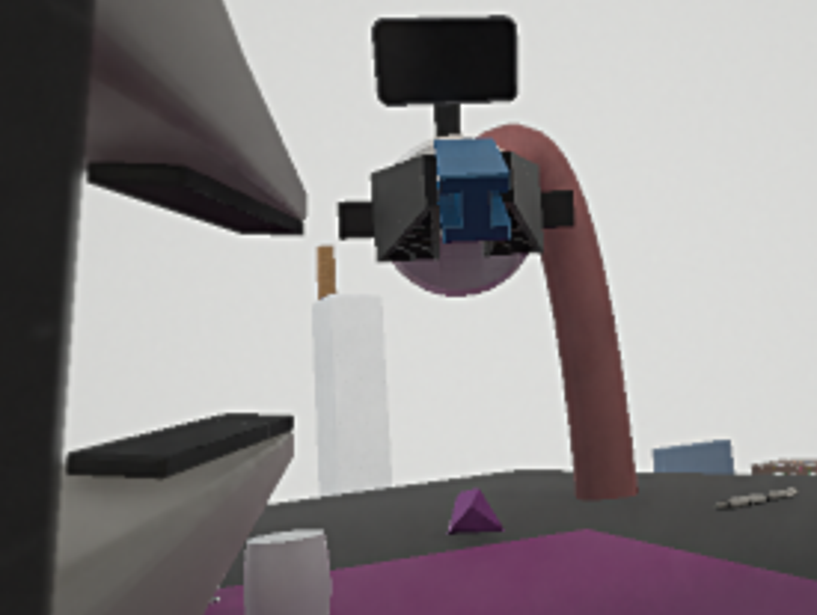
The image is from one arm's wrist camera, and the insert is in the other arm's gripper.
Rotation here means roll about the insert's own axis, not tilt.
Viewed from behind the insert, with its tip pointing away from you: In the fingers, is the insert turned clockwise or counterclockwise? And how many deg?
0°
